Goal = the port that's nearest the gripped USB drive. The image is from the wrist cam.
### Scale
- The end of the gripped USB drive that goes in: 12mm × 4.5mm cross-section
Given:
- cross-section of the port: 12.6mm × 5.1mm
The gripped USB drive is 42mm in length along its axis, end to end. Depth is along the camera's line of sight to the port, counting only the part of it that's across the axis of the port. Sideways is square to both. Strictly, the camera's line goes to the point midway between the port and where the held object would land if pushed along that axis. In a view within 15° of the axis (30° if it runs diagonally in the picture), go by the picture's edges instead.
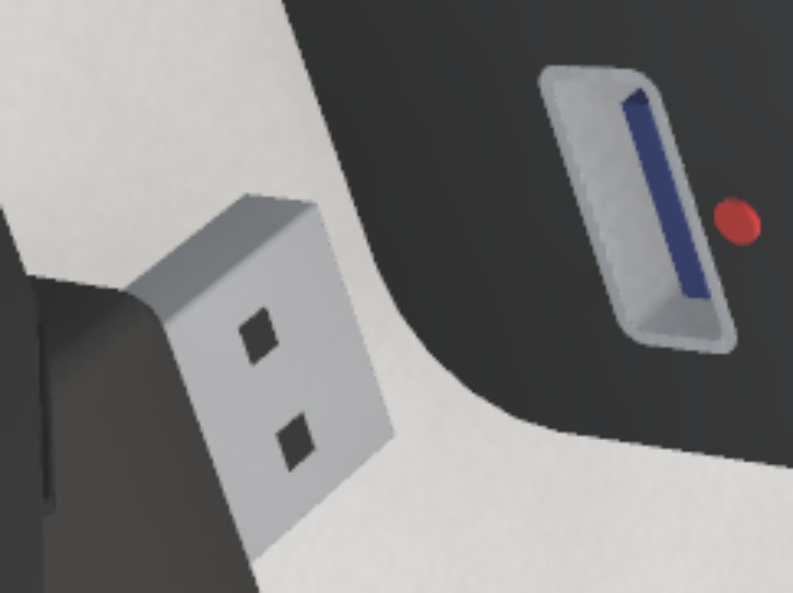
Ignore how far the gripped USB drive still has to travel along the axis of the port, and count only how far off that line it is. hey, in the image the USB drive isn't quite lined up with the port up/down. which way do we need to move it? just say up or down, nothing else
down

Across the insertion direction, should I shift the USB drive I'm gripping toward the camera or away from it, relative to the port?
I should shift it toward the camera.

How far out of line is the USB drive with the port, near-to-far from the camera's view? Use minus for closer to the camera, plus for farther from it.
+9.9 mm

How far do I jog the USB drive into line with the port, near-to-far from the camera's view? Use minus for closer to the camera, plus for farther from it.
-9.9 mm
